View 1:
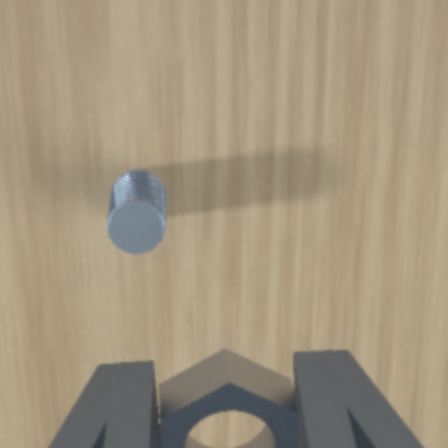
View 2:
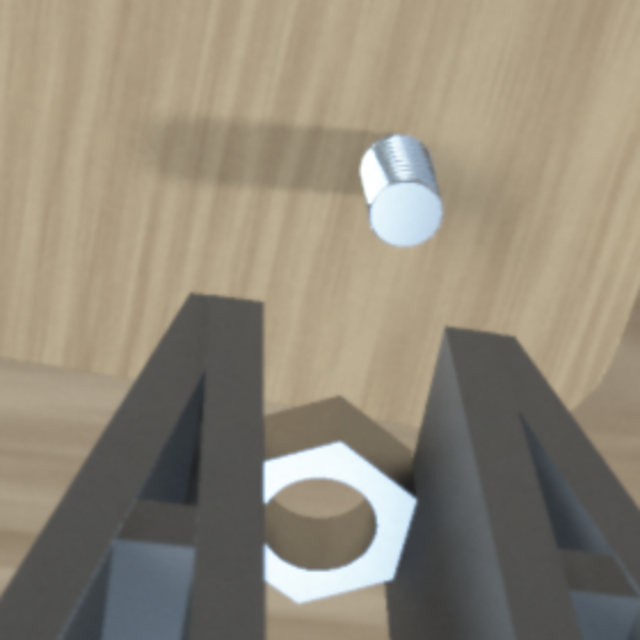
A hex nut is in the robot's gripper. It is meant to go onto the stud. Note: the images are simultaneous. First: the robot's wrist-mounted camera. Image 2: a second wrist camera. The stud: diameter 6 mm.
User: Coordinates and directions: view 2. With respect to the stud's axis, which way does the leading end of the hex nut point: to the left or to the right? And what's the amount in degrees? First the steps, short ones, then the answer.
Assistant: Leading end at (319, 472)
10 mm back along its center line: (317, 581)
If it were straight, that would be at (325, 582)
The difference has a component of 7.2 px to the left
At about 19.17 px/mm, that's 7.2 / 19.17 = 0.4 mm
Its rear end leans asin(0.4 / 10) = 2° that way, so its leading end points to the right
=> Right, 2 degrees

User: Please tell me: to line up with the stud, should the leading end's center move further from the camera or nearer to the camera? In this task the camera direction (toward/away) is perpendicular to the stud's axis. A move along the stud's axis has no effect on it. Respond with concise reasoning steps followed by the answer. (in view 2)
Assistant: View 2: leading end at (319, 472), stud at (405, 214)
View 1: leading end at (225, 412), stud at (136, 228)
Let g be the gap along the axis, d the offset away from view 2's camera, and s the offset to the right in view 2
s ≈ -7.6 mm
In view 2 it looks 13.6 mm out along the axis: 0.44 g + 0.9 d + 0.06 s = 13.6
In view 1 it looks 12.7 mm out along the axis: 0.39 g - 0.83 d + 0.4 s = 12.7
Solving: g = 36.1 mm, d = -2.0 mm
=> Further

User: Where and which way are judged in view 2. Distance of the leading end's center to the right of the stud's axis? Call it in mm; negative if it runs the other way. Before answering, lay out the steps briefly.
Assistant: Leading end at (319, 472), stud at (405, 214)
Gap along the axis ≈ 36.0 mm
Pushed straight on, it lands at (305, 204)
Its miss has a component of 98.2 px to the left
Scale that way ≈ 12.93 px/mm
Offset = 98.2 / 12.93 = 7.6 mm
=> -7.6
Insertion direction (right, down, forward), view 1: [-0.04, -0.53, 0.85]
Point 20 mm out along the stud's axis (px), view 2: (428, 344)
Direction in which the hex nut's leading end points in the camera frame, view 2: [0.00, -0.52, 0.85]
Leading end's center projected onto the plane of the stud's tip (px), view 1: (214, 221)

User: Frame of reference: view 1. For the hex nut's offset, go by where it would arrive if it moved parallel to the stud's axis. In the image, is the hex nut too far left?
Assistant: No

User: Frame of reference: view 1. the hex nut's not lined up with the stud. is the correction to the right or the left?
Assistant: to the left
